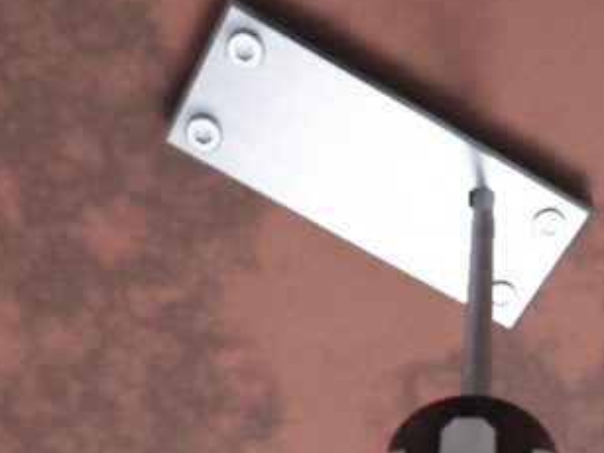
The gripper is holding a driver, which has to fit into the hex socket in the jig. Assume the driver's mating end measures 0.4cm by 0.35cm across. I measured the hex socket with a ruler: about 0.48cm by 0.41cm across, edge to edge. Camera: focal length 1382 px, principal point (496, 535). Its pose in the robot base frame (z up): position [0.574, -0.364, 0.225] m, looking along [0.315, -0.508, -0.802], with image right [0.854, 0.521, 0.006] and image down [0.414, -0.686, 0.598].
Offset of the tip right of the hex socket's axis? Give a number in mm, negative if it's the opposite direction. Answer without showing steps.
+1
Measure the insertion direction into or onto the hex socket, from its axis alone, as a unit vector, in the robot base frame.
[0.00, 0.00, -1.00]
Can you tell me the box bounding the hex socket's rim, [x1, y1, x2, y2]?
[468, 186, 493, 211]
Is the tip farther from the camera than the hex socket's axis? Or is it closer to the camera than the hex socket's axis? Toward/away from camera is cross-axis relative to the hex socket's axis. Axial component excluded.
closer
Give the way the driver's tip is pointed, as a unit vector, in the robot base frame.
[0.02, 0.00, -1.00]
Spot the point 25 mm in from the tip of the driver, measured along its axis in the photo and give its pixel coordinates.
(481, 260)
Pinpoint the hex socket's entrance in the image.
(481, 199)
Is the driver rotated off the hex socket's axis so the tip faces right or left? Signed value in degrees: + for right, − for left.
+1
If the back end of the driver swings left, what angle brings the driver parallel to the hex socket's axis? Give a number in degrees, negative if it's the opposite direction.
-1
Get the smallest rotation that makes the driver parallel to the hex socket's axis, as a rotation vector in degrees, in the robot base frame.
[0, 1, 0]
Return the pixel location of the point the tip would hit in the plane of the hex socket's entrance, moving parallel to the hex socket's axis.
(484, 195)
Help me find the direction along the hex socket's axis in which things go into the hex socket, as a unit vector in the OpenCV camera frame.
[-0.01, -0.60, 0.80]
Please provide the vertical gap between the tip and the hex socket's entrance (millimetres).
0
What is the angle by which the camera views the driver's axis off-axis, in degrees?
22
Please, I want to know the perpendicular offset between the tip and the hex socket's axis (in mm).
1
